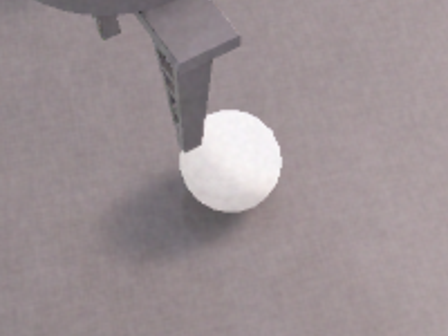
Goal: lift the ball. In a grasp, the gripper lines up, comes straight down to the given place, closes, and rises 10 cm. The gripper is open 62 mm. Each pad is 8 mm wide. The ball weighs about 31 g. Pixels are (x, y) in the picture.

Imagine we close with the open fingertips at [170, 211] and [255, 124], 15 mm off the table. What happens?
It's held firmly, and lifts cleanly.
